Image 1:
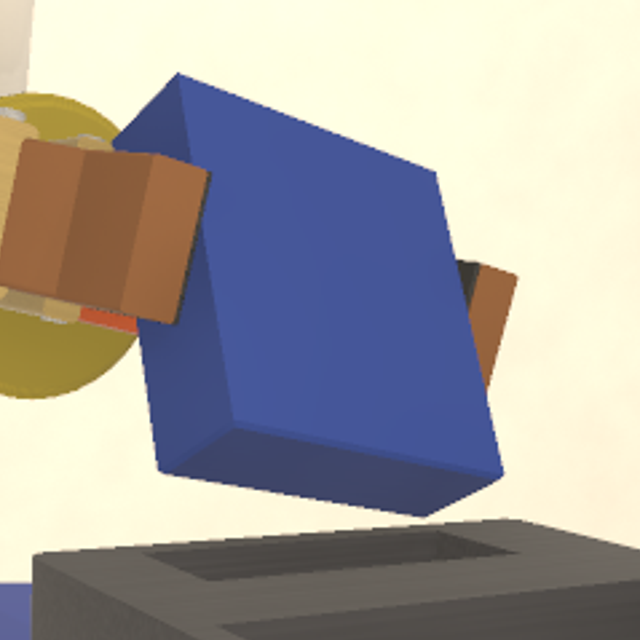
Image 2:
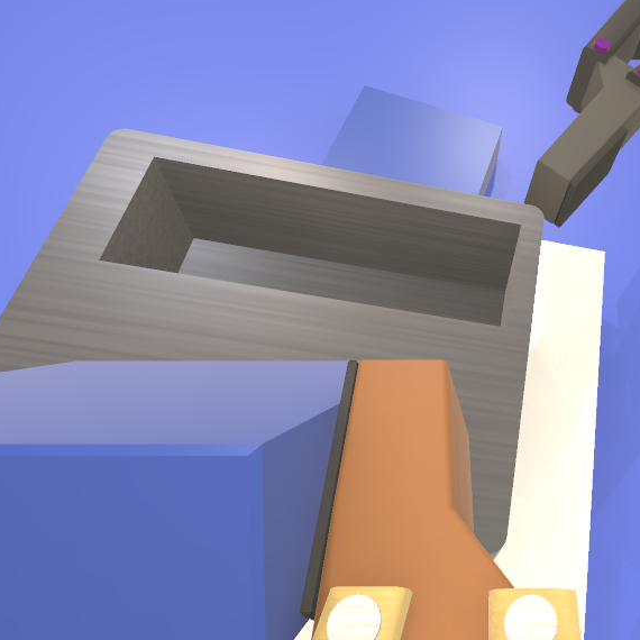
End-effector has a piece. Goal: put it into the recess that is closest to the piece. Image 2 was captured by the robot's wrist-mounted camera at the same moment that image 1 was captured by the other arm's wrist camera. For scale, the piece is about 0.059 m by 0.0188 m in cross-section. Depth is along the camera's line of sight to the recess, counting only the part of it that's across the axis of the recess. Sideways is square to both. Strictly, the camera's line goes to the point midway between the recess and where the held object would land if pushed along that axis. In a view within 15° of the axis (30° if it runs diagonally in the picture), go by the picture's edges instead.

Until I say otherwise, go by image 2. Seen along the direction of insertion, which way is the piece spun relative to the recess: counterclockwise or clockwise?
It's spun counterclockwise.
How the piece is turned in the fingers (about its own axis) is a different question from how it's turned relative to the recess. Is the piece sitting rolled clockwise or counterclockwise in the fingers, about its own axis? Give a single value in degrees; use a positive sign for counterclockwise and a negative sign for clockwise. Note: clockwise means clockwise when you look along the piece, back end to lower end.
0
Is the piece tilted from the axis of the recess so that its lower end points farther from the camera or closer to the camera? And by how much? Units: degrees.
21° farther
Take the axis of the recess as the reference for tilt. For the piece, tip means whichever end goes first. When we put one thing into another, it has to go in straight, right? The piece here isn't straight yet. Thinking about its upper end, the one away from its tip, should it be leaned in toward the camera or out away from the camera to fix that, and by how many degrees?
Out away from the camera, 21 degrees.
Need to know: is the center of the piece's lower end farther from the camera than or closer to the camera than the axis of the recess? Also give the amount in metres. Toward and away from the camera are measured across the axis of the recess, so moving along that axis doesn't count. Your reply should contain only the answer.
0.0002 m closer
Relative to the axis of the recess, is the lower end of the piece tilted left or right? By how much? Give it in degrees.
27° right
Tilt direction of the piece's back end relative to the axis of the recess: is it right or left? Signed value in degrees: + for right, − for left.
-27
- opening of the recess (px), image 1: (335, 553)
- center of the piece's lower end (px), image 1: (339, 477)
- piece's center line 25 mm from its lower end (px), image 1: (314, 340)
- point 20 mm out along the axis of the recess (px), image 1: (344, 430)
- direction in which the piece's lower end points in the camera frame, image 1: [0.12, 0.94, -0.31]
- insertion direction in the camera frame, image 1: [-0.04, 0.97, 0.24]
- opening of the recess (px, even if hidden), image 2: (265, 436)
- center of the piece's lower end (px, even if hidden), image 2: (251, 414)
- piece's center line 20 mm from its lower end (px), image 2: (186, 441)
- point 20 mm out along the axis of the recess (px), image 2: (241, 396)
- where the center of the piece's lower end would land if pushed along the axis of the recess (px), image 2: (265, 437)
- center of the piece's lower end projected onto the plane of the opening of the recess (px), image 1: (334, 553)
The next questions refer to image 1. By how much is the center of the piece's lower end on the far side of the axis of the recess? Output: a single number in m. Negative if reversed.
0.0001
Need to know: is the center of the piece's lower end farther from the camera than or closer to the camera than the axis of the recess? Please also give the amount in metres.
0.0001 m farther
